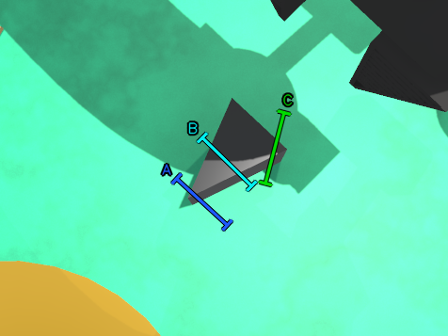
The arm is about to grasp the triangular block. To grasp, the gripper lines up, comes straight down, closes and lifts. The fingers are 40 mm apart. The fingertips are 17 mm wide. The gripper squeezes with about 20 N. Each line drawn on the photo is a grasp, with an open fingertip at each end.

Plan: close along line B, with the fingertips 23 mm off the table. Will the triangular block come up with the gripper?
Yes.
